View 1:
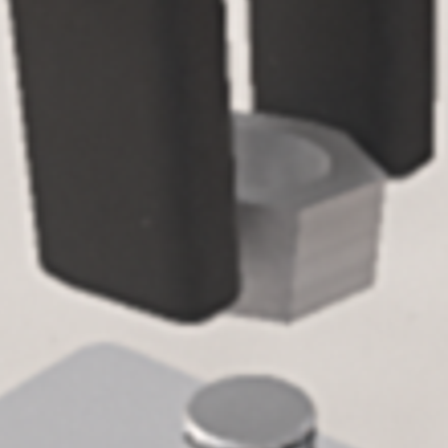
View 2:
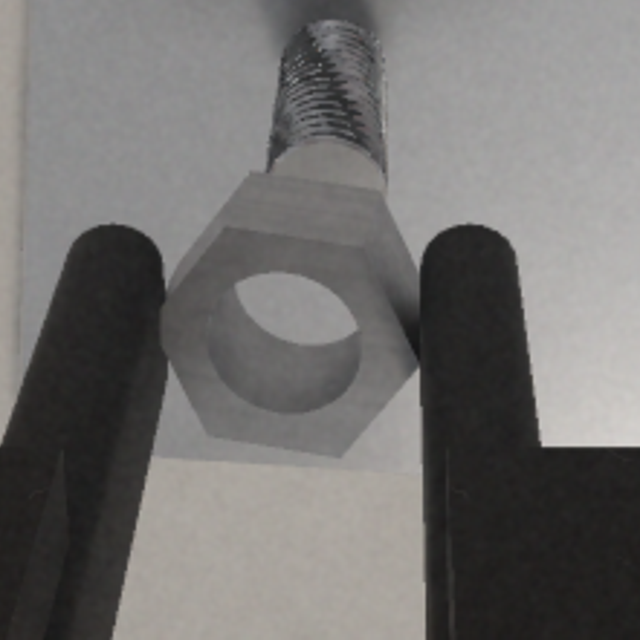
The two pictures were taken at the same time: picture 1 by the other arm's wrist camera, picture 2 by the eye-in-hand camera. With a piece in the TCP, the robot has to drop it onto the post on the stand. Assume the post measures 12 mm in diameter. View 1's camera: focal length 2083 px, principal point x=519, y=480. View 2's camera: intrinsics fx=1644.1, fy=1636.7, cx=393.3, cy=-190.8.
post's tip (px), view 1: x=249, y=408
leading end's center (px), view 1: x=245, y=268
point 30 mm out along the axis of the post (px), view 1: x=235, y=95
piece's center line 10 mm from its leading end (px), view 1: x=253, y=158
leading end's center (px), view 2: x=305, y=279
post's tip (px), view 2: x=325, y=195
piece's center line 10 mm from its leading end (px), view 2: x=284, y=342
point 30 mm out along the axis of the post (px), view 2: x=315, y=388
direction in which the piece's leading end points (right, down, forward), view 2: [0.12, -0.23, 0.96]
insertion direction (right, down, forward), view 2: [-0.01, -0.27, 0.96]
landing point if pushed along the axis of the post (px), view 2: x=311, y=203
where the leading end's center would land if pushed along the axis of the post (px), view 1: x=250, y=397
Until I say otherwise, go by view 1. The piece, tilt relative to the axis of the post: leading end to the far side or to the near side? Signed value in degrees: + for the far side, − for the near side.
-5
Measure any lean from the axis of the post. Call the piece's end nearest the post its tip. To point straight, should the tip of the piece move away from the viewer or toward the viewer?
away
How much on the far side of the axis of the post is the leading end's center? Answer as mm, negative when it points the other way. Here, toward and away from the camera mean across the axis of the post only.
2
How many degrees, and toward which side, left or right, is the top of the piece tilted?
6 degrees, right
